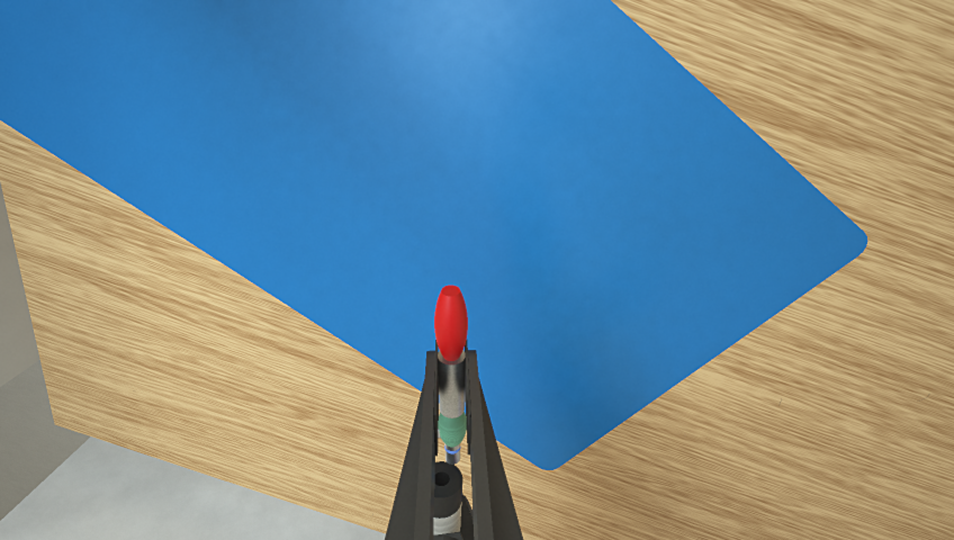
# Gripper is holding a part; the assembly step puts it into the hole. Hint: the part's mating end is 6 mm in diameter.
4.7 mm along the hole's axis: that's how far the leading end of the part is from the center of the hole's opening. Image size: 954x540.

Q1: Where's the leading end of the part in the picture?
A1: (452, 457)
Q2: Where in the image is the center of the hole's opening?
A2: (441, 479)
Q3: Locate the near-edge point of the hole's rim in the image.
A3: (441, 486)
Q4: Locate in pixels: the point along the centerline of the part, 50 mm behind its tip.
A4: (451, 362)
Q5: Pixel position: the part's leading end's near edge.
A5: (452, 464)
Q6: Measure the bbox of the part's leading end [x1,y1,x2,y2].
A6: [444, 451, 460, 464]
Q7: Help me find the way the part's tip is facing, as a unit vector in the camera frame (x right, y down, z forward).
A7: [-0.02, 0.83, 0.56]
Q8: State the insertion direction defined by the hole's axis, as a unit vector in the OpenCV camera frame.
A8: [-0.05, 0.88, 0.47]
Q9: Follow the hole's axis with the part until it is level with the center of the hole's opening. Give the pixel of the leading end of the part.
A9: (452, 466)
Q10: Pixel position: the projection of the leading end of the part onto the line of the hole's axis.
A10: (441, 470)
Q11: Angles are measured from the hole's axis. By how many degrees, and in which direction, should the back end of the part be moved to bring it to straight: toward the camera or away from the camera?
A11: 6°, away from the camera
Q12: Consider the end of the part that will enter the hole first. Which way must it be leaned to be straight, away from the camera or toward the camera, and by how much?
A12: Toward the camera, 6°
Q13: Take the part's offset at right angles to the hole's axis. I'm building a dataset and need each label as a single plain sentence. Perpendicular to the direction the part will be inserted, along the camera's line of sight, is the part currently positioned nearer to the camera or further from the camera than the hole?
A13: It is positioned further from the camera.
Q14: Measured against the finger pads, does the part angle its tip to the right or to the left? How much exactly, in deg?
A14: 0°
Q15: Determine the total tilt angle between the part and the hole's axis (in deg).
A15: 6°
